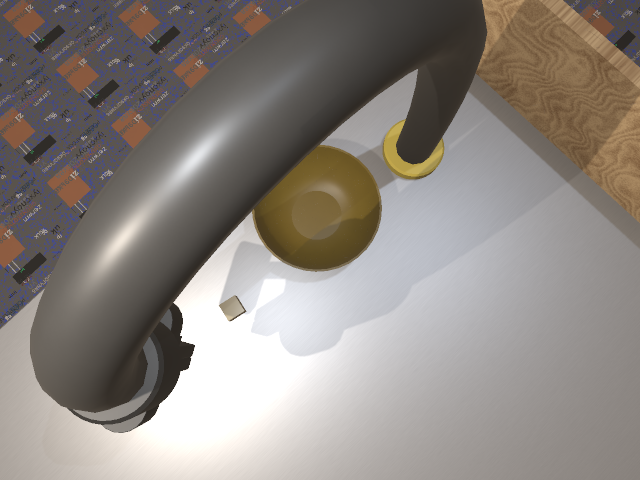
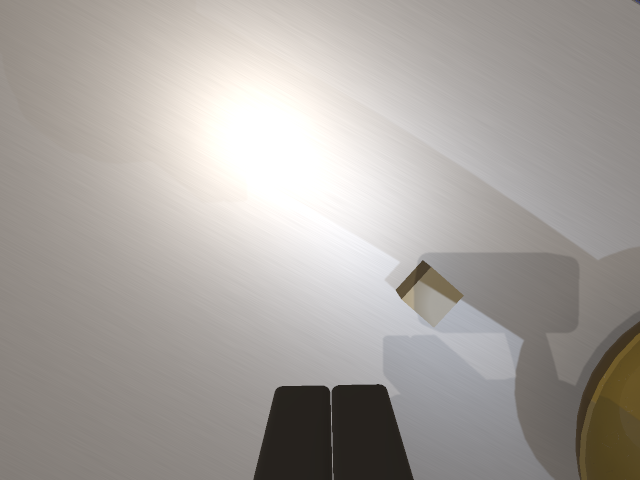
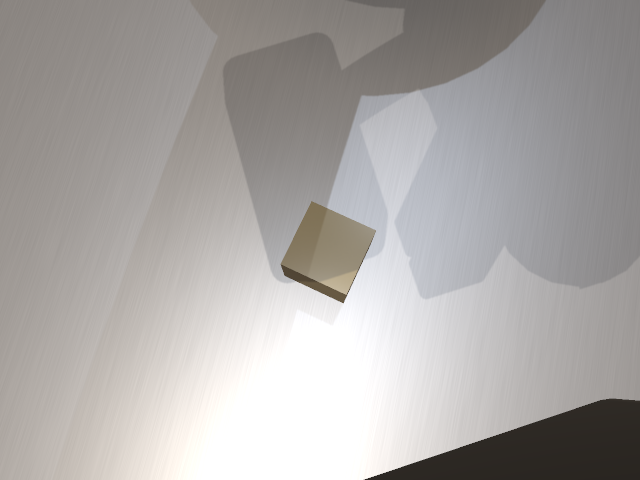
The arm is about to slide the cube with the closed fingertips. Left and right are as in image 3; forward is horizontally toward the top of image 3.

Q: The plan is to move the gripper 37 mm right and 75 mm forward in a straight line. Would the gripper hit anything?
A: No
